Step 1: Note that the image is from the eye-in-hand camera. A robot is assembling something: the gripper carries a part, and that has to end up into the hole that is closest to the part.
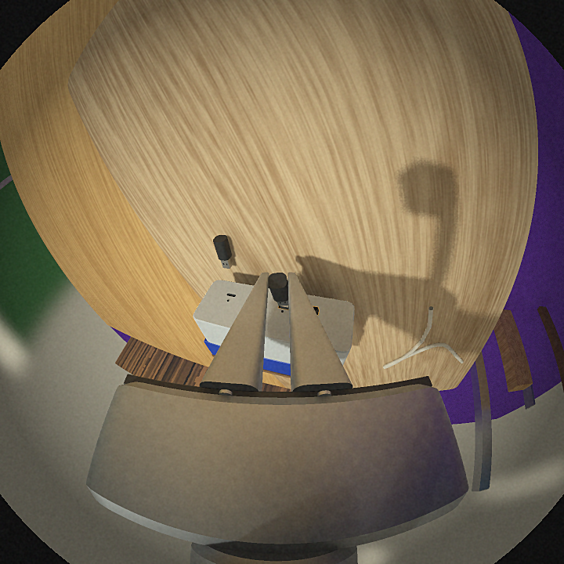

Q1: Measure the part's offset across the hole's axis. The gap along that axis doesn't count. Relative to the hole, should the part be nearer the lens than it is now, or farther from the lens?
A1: Farther
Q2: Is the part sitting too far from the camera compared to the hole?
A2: No
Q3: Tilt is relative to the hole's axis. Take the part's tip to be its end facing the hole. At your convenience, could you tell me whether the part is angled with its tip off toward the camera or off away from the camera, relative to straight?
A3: Away
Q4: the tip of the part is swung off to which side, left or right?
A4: right
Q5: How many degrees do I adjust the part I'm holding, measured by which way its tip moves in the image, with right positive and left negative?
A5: -5°
